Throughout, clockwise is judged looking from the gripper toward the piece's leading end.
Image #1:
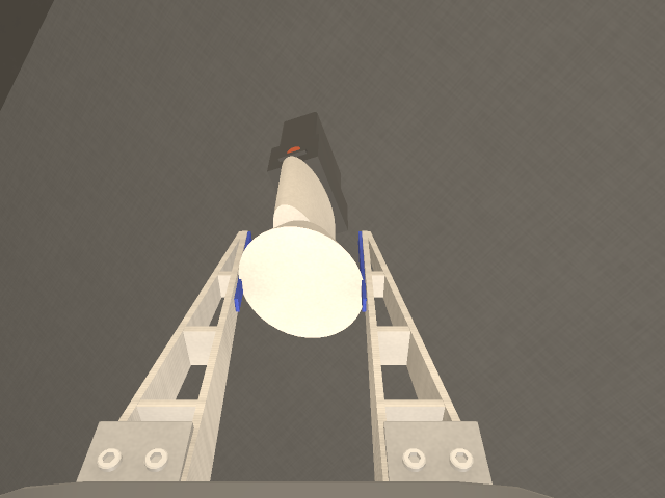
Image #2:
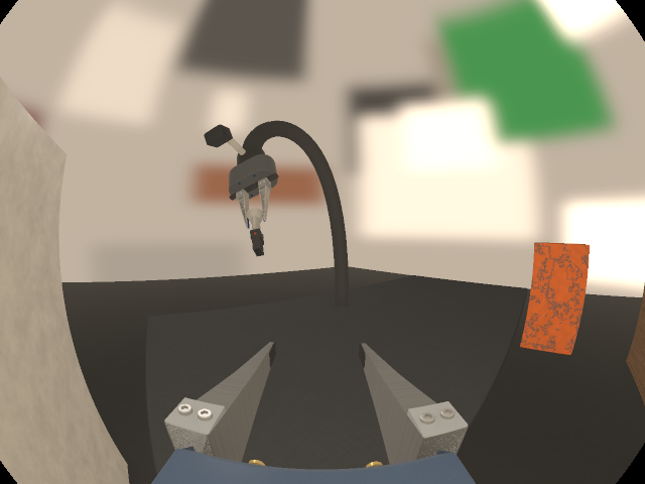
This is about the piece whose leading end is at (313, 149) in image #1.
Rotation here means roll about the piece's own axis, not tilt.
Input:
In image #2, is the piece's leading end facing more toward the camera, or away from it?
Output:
toward
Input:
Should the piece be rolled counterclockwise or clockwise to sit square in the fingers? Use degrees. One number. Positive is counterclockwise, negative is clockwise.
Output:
-19
